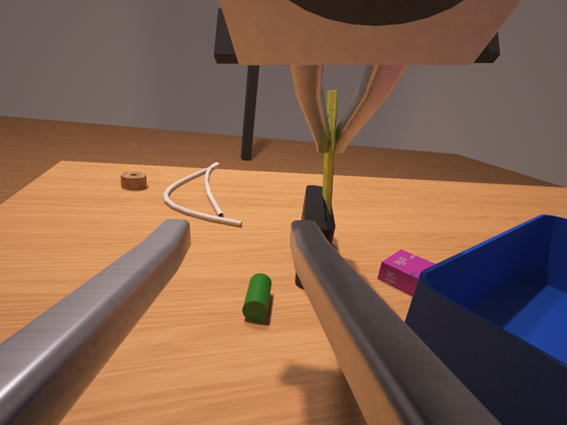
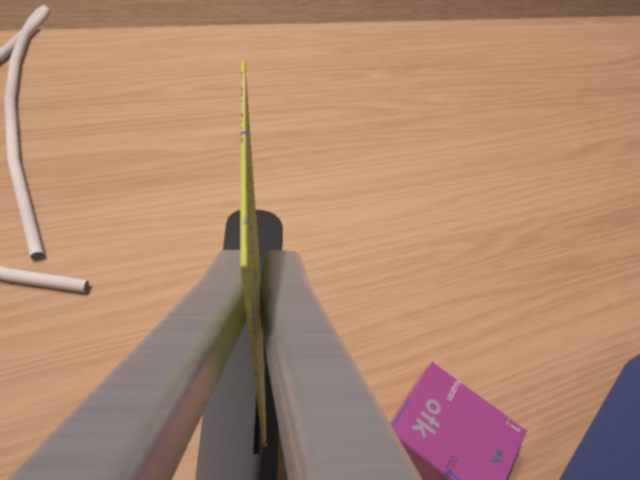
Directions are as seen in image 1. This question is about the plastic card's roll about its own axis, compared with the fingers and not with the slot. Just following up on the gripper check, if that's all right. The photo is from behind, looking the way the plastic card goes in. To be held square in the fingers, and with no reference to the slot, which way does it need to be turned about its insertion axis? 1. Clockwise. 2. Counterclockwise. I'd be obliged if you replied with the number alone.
1
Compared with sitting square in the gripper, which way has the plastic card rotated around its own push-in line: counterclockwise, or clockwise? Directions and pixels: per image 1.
It has rotated counterclockwise, by 4.1 degrees.
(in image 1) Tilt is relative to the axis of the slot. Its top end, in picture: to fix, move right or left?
right
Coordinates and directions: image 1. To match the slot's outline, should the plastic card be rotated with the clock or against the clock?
with
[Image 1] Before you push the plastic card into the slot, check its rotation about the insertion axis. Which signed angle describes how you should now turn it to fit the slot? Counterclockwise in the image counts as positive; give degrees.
-4.1°
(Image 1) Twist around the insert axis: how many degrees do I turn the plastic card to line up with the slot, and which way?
4.1°, clockwise
